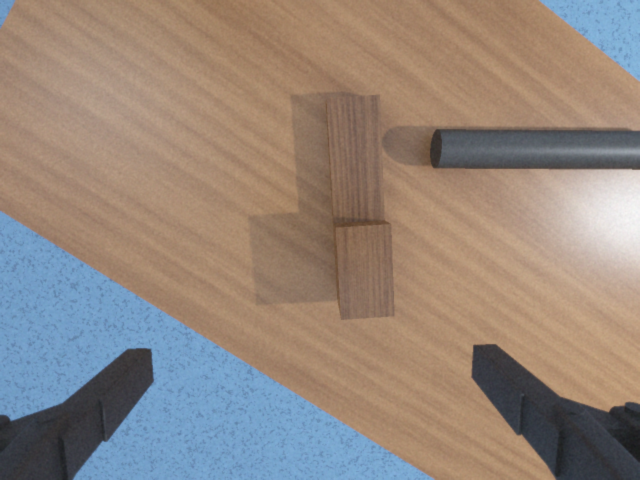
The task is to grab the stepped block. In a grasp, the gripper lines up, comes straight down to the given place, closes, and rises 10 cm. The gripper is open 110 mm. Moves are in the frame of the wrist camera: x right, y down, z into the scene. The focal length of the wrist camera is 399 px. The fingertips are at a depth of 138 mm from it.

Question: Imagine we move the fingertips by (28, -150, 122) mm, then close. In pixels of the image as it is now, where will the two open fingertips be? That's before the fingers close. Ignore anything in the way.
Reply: (275, 73) and (443, 74)

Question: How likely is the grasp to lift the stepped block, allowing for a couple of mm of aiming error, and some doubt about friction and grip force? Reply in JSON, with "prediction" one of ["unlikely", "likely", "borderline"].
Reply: {"prediction": "unlikely"}
